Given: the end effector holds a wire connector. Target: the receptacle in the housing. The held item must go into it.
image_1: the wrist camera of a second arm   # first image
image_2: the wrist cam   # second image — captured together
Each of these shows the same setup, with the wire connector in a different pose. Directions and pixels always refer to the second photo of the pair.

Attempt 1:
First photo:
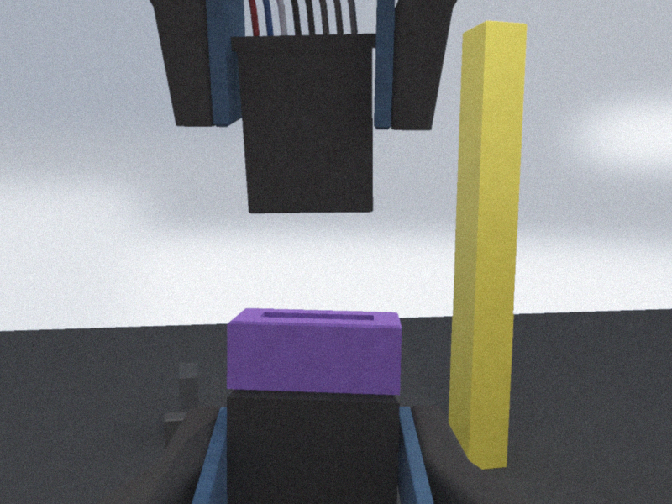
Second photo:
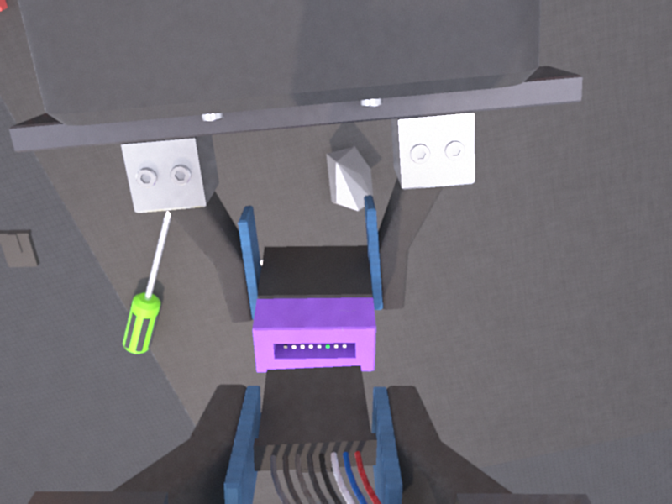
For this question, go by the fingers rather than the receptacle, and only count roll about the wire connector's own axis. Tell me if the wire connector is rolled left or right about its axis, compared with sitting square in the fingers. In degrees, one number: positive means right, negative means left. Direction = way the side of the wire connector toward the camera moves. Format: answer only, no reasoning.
-2

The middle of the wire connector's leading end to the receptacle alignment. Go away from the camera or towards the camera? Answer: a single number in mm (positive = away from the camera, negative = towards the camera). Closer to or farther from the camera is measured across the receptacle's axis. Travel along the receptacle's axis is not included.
9.9

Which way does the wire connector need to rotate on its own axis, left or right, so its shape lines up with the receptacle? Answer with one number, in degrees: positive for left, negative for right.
-1

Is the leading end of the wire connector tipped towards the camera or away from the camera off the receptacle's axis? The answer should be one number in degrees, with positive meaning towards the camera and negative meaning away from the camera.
-14

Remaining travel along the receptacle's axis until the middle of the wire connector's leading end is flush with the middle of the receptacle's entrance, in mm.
18.5 mm

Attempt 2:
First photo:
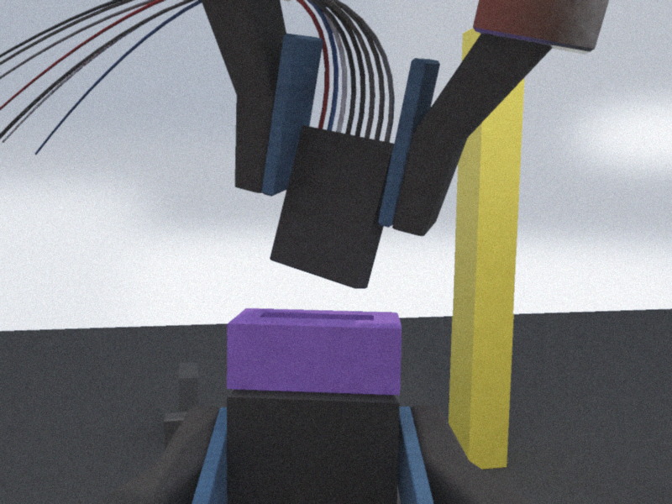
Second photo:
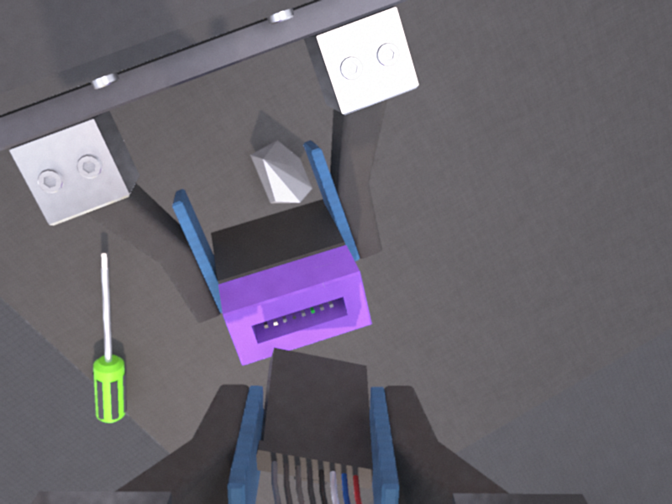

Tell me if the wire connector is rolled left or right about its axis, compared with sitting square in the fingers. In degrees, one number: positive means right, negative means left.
14

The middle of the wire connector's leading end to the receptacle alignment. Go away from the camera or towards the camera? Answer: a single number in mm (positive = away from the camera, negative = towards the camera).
-6.8

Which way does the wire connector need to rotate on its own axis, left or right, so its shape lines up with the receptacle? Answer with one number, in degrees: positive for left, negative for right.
27

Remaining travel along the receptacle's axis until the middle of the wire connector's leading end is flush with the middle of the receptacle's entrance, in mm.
6.4 mm

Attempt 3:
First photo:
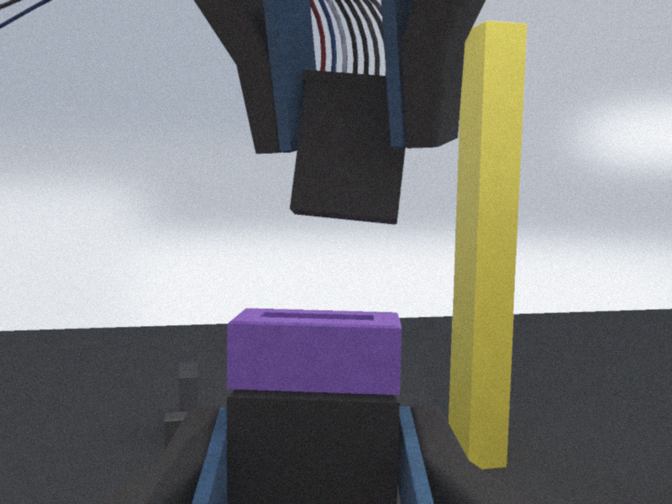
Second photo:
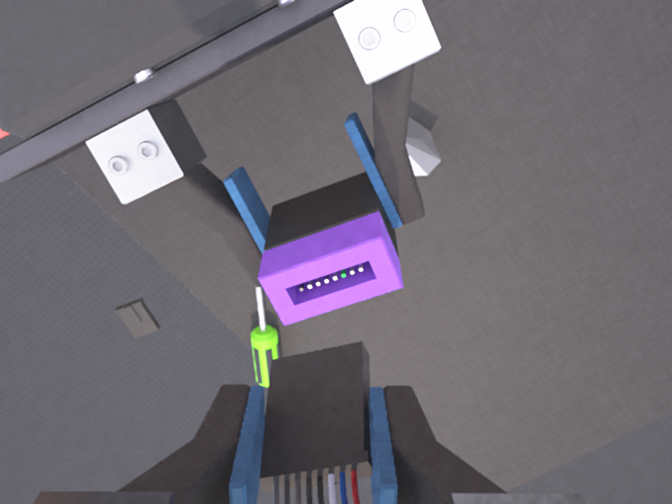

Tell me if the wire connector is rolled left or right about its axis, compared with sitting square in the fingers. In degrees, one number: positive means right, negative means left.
-20

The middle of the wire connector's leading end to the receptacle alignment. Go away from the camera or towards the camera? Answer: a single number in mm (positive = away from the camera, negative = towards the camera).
-6.0

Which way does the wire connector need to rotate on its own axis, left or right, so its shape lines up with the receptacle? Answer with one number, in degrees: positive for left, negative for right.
3

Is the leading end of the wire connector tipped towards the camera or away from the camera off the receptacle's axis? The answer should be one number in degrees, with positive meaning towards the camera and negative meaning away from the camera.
12

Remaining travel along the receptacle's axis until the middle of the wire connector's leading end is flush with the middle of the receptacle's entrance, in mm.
16.9 mm

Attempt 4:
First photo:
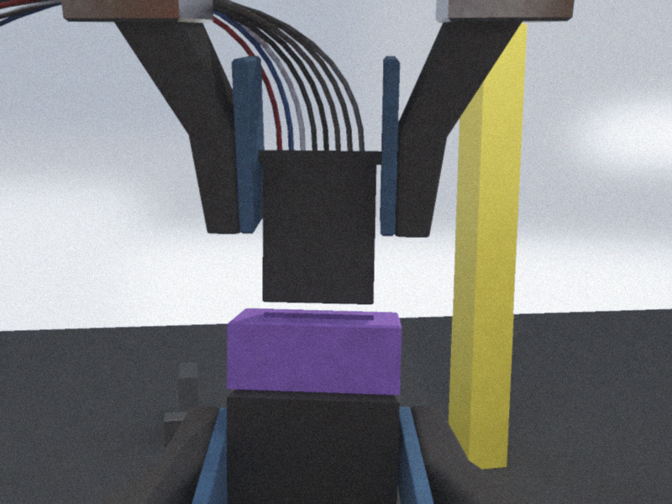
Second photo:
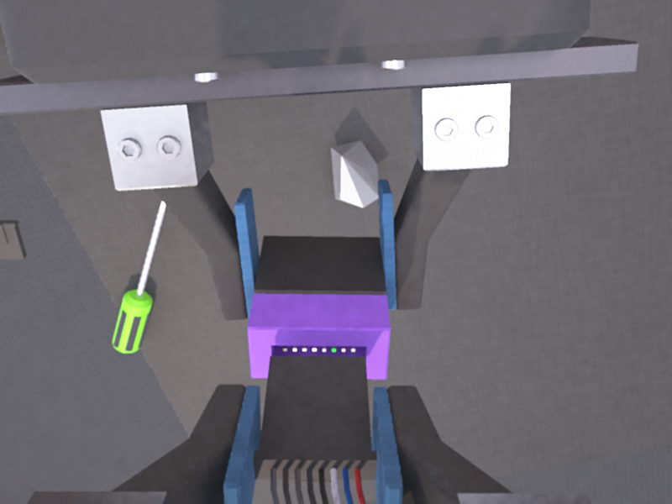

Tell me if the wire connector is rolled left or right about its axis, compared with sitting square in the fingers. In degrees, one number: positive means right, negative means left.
0

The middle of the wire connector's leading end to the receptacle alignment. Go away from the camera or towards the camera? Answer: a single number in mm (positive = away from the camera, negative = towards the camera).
-0.1

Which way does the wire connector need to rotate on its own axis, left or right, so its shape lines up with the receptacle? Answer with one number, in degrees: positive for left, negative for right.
0

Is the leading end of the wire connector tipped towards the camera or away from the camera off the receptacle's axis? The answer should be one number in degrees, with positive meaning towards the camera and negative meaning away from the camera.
0

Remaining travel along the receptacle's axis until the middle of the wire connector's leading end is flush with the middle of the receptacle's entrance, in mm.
2.5 mm

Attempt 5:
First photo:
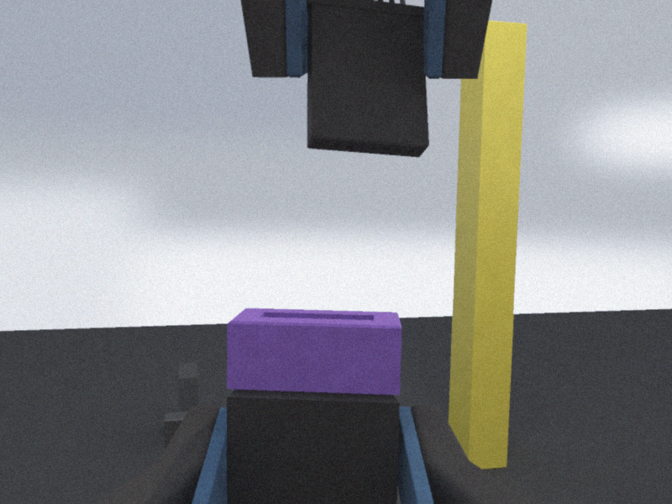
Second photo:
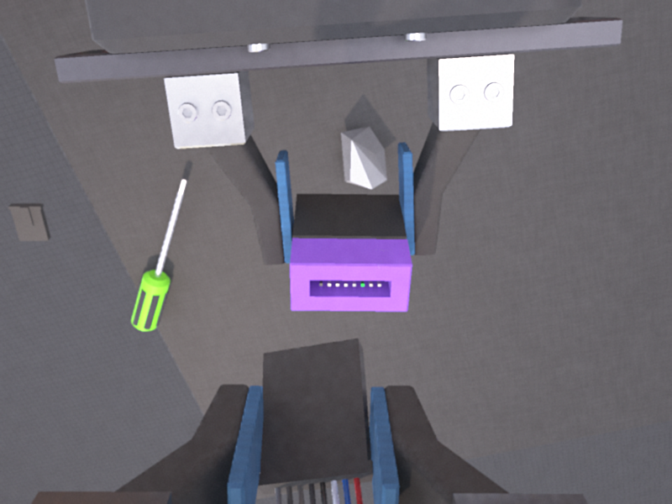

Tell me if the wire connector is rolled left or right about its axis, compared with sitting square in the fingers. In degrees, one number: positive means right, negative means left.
-15

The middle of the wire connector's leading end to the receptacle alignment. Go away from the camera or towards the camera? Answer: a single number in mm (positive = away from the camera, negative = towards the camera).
6.1

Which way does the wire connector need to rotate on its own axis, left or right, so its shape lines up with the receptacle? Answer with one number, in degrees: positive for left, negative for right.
-15

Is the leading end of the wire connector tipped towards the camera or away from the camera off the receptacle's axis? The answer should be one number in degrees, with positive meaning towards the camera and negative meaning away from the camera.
20

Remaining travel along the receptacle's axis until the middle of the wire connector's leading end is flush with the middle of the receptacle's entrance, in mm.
28.4 mm
